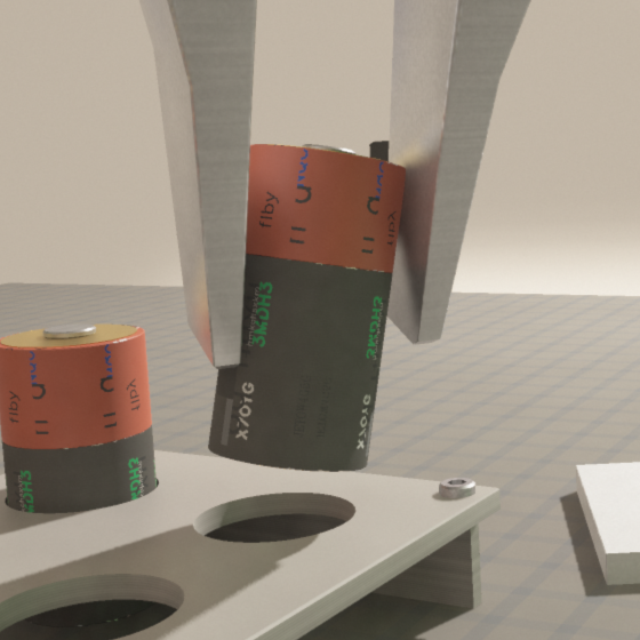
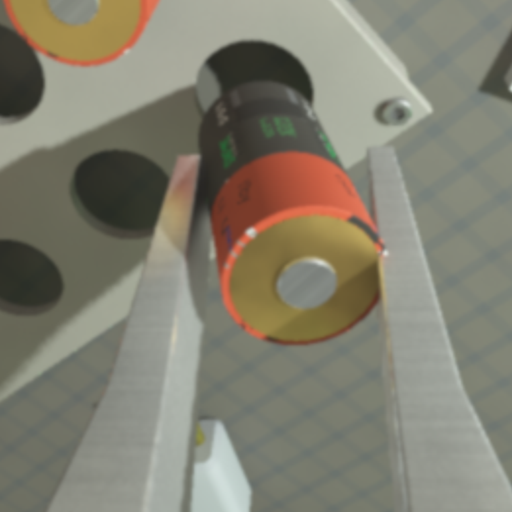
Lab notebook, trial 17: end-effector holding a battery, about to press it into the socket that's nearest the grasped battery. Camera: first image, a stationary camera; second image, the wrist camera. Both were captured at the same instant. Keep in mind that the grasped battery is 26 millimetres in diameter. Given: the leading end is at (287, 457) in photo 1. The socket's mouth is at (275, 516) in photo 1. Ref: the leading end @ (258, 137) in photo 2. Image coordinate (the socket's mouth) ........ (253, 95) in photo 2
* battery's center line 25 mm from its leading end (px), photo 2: (278, 196)
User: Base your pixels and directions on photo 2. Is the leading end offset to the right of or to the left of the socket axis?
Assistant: right
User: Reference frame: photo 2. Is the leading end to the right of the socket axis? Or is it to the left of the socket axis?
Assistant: right
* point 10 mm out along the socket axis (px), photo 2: (249, 116)
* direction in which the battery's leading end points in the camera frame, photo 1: [-0.13, 0.99, 0.00]
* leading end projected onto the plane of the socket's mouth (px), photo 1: (291, 521)
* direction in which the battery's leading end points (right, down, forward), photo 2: [-0.09, -0.42, 0.90]
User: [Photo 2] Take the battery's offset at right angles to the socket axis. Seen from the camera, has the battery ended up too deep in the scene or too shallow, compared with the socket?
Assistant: Too deep
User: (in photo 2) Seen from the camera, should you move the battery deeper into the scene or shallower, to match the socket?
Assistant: Shallower
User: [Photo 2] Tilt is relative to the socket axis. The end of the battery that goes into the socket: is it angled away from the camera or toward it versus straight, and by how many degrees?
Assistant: Away from the camera, 5.3°
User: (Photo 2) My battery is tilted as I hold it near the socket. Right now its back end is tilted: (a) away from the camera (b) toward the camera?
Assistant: b
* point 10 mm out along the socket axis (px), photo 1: (271, 458)
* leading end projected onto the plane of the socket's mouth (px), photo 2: (261, 113)
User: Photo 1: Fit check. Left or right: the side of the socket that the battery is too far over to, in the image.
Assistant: Right
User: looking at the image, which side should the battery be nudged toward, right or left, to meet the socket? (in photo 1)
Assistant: left
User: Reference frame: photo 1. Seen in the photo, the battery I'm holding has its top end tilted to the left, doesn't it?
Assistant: No
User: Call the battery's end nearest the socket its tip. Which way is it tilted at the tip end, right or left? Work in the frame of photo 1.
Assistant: left
